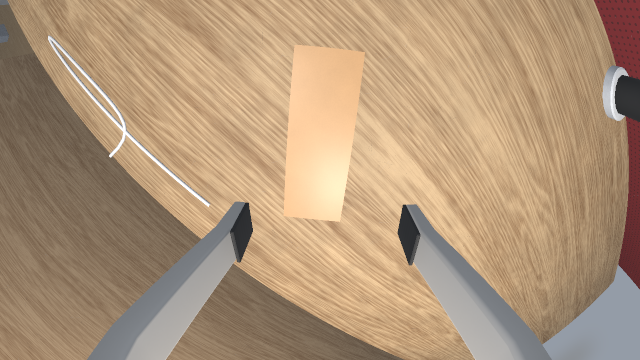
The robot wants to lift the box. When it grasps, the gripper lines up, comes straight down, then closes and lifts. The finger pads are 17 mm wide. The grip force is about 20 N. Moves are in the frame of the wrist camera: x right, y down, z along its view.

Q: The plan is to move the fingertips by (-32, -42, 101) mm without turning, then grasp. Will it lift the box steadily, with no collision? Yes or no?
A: No
